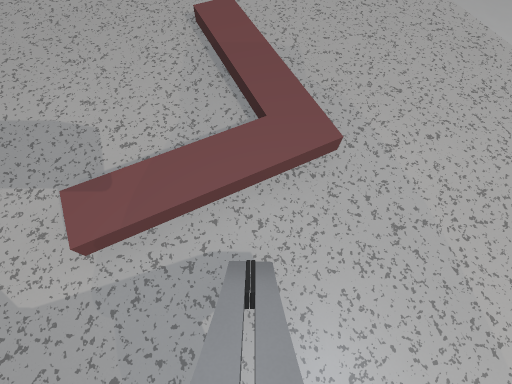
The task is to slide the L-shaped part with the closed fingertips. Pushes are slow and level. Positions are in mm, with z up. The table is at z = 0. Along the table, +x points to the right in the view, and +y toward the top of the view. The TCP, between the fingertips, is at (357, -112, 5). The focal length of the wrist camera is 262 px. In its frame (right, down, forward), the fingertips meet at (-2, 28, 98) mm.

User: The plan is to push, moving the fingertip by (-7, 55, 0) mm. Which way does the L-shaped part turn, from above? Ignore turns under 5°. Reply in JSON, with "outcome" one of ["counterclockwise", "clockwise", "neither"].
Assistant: {"outcome": "neither"}

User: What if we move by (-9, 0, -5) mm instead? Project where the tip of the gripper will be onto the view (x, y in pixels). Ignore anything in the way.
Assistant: (226, 270)
